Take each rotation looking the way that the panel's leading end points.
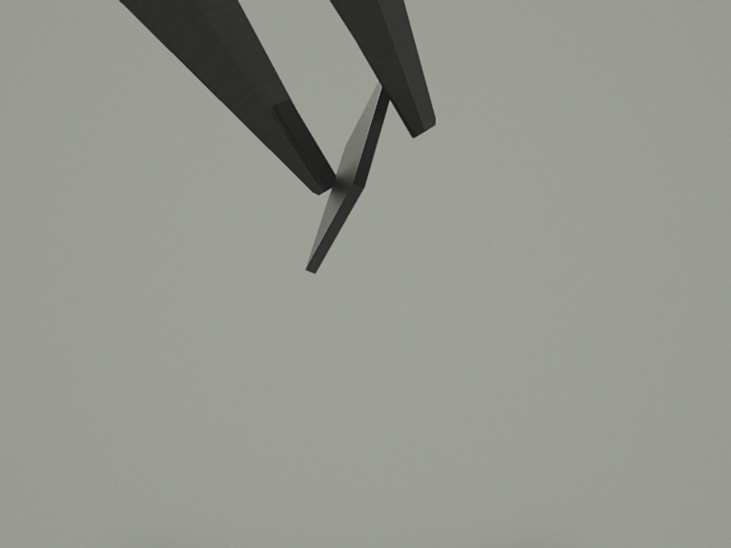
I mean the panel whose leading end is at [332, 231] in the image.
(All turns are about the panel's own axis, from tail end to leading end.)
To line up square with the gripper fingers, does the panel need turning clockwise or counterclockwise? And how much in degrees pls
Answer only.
Counterclockwise, 24.1°

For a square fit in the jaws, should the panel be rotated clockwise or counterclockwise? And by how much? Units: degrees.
Counterclockwise, 24.1°
